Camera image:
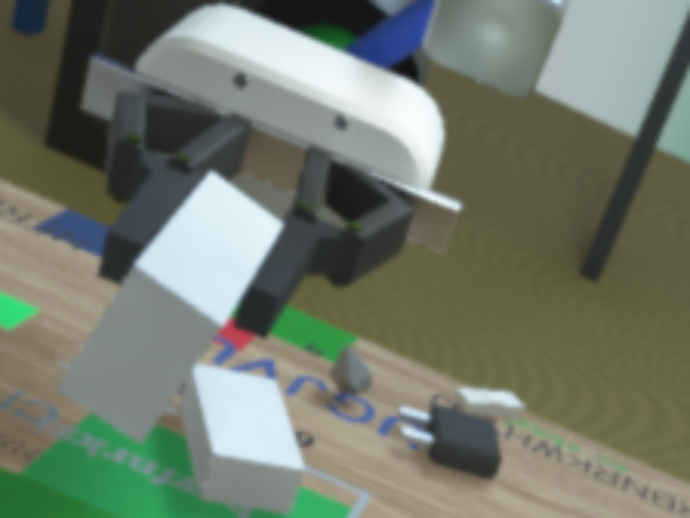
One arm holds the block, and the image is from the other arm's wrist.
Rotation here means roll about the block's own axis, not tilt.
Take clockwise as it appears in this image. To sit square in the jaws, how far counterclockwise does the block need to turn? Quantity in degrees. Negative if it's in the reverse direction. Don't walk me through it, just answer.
17
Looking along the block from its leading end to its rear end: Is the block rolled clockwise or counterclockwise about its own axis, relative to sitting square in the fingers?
Clockwise
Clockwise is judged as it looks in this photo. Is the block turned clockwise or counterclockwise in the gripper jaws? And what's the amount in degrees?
17° clockwise
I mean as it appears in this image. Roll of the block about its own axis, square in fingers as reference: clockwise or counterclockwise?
Clockwise
